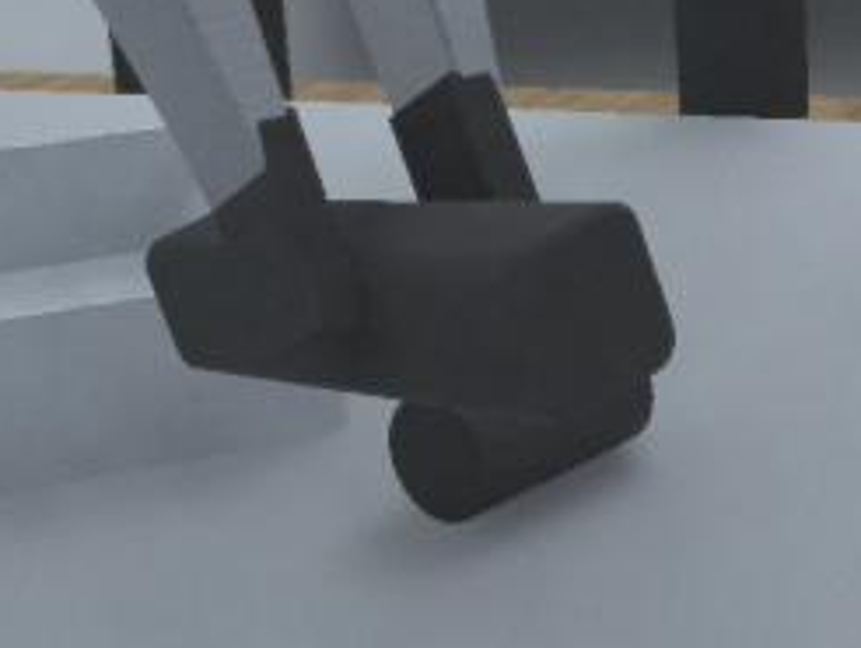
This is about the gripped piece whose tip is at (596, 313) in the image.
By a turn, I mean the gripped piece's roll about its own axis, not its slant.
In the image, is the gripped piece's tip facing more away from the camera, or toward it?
Toward

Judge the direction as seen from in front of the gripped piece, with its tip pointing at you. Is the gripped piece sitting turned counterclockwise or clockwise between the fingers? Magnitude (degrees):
Counterclockwise, 12°
